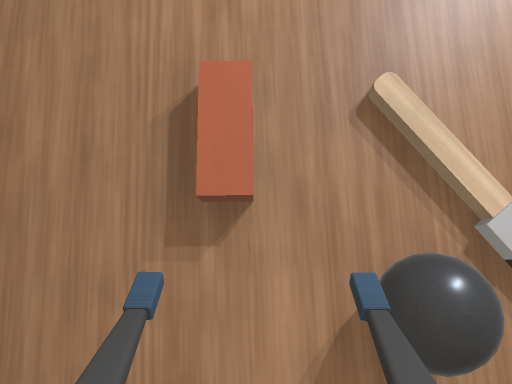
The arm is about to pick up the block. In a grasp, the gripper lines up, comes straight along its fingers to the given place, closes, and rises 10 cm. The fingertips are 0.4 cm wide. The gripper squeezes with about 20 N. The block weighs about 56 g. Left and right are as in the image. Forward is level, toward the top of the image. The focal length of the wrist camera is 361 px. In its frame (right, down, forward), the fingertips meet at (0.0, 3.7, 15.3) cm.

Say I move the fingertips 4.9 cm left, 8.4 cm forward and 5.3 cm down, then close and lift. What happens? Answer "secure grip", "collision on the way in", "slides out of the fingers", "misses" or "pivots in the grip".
collision on the way in
